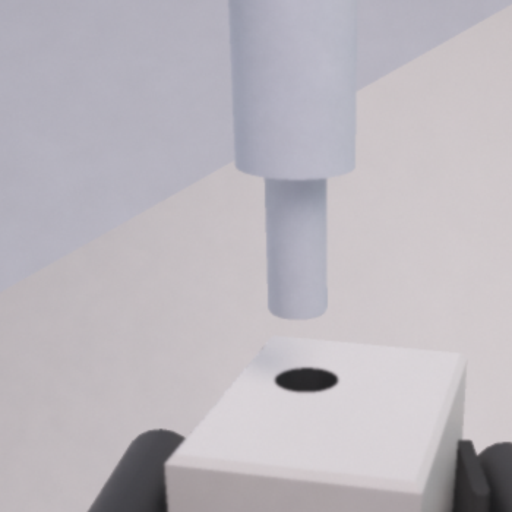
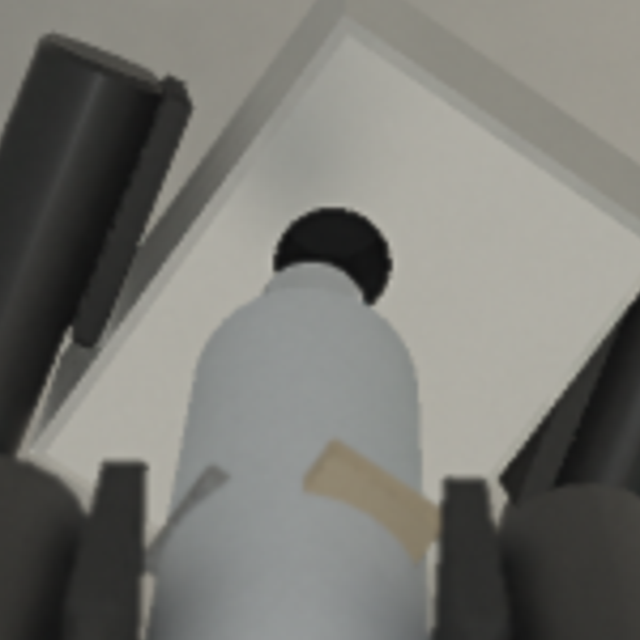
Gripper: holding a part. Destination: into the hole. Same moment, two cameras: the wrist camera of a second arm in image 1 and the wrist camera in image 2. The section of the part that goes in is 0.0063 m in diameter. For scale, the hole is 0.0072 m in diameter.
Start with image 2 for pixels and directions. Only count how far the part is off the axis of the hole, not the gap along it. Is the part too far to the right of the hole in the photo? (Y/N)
N
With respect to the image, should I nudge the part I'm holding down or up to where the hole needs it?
up
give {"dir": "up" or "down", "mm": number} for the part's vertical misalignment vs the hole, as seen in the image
{"dir": "down", "mm": 0.7}
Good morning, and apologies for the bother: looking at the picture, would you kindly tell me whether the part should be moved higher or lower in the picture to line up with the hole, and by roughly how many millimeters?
Higher, by 0.7 mm
